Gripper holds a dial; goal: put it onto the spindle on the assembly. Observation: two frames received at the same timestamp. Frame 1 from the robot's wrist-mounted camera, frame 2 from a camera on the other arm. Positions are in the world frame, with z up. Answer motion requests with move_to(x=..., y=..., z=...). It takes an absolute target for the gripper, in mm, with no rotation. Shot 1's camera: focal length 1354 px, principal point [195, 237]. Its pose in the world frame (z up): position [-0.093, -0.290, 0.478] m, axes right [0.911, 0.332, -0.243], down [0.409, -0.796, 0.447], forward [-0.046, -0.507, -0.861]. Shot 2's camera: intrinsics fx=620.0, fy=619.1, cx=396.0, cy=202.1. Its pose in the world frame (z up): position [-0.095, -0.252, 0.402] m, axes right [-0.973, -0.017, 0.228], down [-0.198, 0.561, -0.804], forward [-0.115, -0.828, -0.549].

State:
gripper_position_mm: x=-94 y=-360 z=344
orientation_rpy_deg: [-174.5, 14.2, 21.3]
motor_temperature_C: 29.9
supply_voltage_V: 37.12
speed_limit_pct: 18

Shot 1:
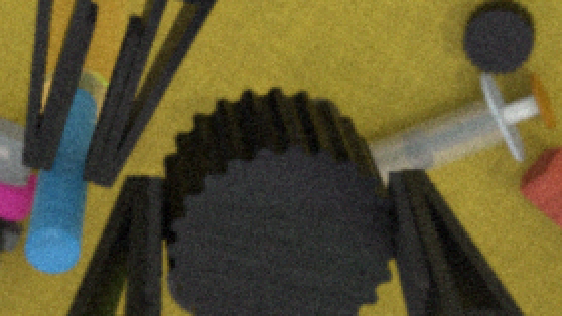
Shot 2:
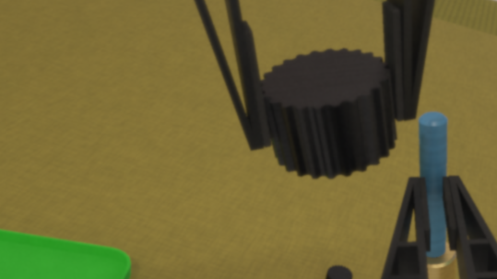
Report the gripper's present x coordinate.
-94
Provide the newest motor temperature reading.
29.9 C
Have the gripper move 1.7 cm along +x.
move_to(x=-77, y=-360, z=344)
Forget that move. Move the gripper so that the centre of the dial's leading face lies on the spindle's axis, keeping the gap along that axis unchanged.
move_to(x=-113, y=-380, z=349)
